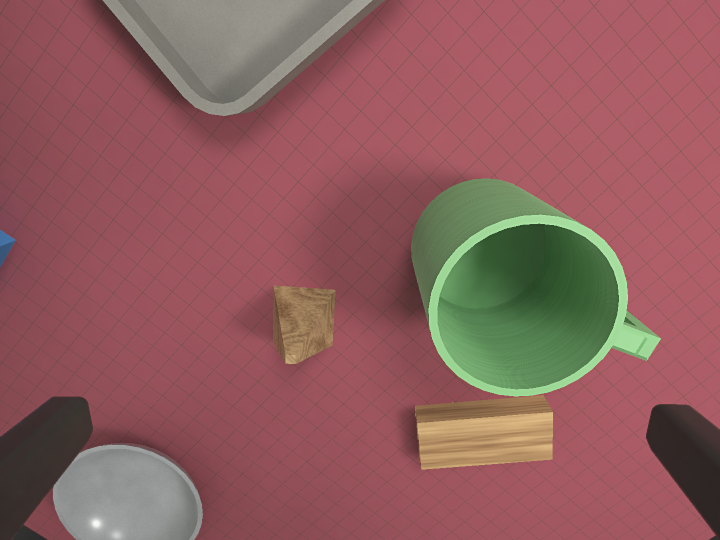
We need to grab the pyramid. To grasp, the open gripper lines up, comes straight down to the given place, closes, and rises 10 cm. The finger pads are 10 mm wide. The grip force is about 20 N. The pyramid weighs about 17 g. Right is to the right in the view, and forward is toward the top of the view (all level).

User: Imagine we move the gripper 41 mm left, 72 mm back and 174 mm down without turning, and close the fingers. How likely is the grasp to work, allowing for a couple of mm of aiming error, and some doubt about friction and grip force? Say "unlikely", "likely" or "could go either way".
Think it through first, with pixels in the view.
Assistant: Open fingertips: (204, 337) and (386, 339)
Their height above the table: 28 mm
Way in: clear.
The fingers overlap it by 26 mm from their tips.
Width at the pads: 20 mm
Once gripped, the pads press on it about 15° from head-on.
Weight: about 17 g
Center of mass: (300, 327), 2 mm horizontally from the middle of where it's gripped
The pads can hold that.
Answer: likely

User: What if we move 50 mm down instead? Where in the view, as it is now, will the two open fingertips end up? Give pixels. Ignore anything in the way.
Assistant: (185, 308) and (552, 311)
